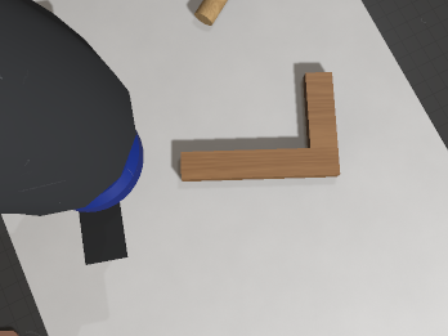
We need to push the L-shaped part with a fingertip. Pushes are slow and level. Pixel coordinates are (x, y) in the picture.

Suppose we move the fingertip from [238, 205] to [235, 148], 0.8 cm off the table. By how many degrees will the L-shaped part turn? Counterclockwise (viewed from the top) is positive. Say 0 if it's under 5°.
-26
